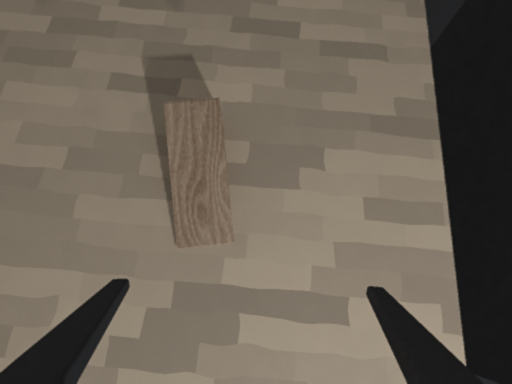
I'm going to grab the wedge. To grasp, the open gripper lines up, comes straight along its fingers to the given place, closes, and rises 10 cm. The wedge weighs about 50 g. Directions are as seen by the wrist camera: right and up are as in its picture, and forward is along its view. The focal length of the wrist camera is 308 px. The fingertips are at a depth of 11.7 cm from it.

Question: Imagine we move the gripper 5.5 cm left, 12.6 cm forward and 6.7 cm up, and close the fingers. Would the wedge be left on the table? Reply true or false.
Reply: false
